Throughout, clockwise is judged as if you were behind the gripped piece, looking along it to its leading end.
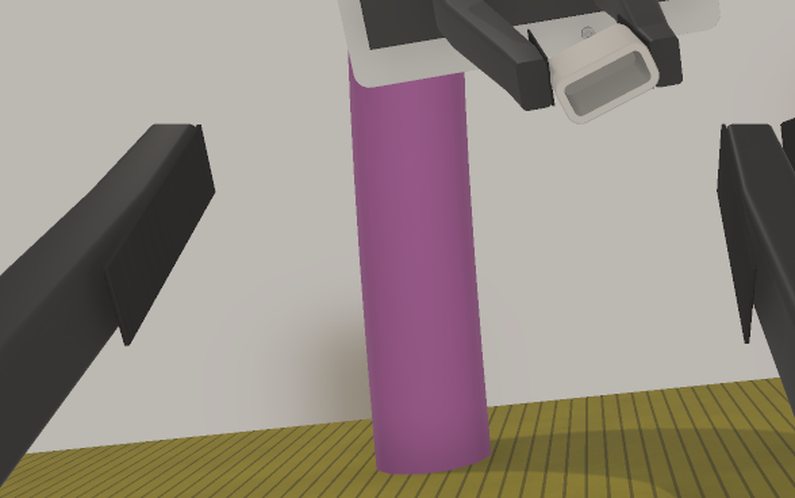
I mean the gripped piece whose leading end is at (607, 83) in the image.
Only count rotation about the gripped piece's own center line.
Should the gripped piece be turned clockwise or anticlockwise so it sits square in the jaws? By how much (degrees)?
Anticlockwise, 19°

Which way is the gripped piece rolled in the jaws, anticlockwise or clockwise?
Clockwise
